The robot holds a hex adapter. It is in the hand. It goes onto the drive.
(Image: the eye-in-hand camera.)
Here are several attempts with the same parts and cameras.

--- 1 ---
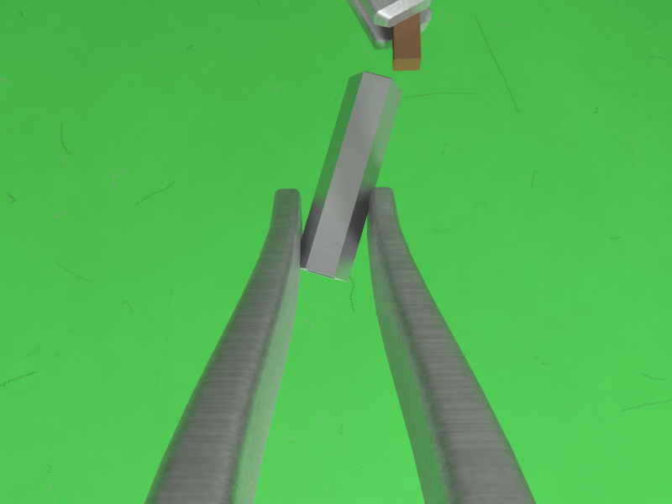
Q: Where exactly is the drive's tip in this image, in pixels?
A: [406, 64]
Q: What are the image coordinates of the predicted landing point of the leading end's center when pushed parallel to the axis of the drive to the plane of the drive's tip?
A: [376, 65]

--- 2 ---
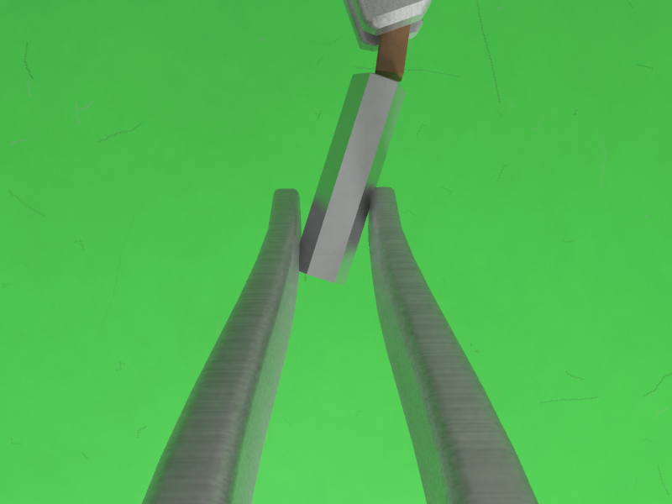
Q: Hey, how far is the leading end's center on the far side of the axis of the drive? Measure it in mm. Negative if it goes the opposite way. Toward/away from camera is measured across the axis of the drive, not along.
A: -0.9
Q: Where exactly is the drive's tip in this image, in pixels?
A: [388, 76]
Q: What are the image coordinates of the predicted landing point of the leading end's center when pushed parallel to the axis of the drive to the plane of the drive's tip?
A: [381, 74]
